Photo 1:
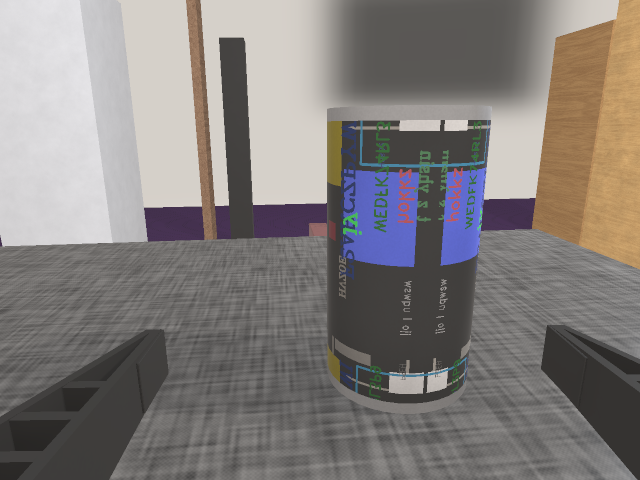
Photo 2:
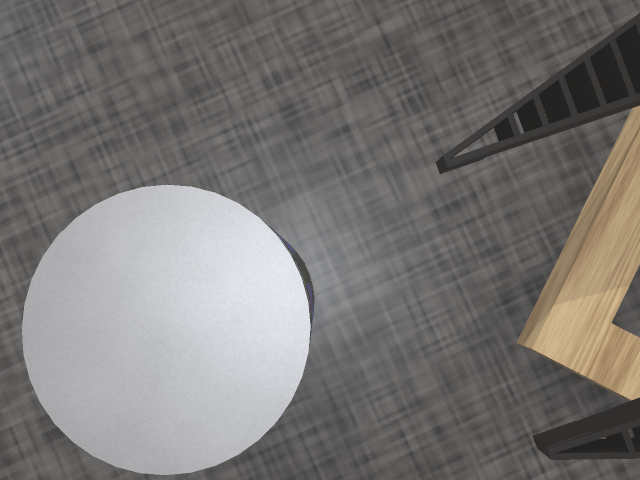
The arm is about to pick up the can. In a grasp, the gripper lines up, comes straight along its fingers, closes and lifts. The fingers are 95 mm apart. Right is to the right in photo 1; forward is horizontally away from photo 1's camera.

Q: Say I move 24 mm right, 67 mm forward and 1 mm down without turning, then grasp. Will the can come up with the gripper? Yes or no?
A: No
